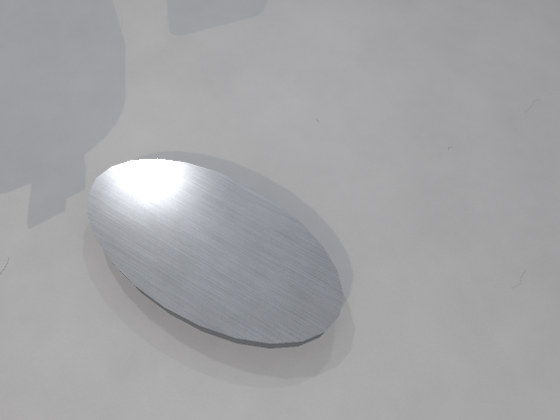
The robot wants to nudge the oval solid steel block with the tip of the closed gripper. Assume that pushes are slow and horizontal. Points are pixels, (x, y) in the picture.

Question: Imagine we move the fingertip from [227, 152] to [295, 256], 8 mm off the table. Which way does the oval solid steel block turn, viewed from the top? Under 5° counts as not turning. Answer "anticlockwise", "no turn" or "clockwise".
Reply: clockwise
